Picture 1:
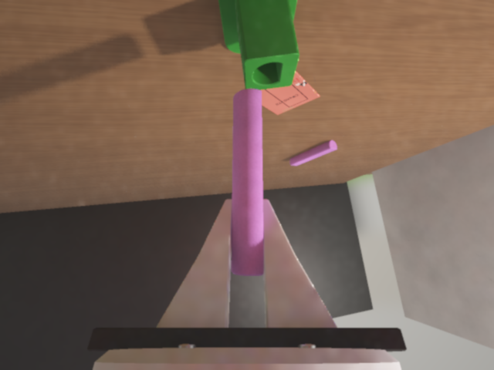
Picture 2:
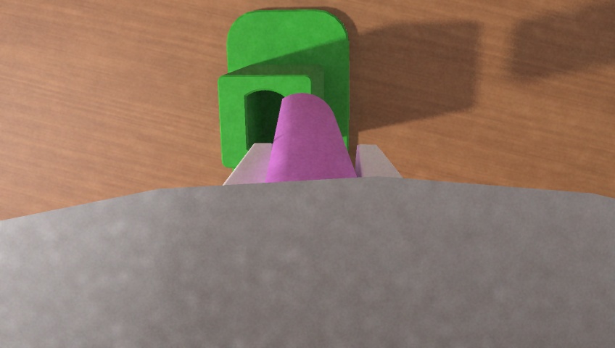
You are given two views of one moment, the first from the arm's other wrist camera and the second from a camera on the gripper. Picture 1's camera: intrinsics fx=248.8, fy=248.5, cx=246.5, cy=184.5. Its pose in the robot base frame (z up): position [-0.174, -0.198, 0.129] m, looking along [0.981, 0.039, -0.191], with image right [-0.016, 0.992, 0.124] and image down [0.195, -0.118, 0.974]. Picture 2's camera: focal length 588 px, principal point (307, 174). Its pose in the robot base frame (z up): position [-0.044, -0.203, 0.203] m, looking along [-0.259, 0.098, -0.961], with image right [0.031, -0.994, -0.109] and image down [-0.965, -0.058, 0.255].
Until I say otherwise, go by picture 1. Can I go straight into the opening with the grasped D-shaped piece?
Not yet. Swing the grasped D-shaped piece's back end 7° right, pivoting on its tip. Move the grasped D-shaped piece 10 mm right. Then slide it straight in.
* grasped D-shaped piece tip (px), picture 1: (250, 97)
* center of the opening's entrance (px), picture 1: (270, 74)
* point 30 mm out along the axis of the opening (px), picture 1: (279, 135)
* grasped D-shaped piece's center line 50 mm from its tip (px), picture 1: (251, 205)
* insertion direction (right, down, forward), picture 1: [-0.12, -0.97, 0.19]
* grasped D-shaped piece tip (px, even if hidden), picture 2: (301, 126)
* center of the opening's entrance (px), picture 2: (265, 122)
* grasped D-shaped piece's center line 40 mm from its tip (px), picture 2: (303, 169)
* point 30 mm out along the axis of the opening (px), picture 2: (239, 148)
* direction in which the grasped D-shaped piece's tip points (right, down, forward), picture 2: [-0.01, -0.26, 0.97]
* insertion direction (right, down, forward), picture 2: [0.11, -0.25, 0.96]
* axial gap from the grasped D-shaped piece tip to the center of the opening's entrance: 10 mm
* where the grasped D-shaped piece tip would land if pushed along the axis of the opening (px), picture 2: (306, 120)
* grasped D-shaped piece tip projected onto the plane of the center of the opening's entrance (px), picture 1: (248, 78)

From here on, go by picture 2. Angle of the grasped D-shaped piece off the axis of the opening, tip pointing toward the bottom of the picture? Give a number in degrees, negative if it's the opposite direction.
0
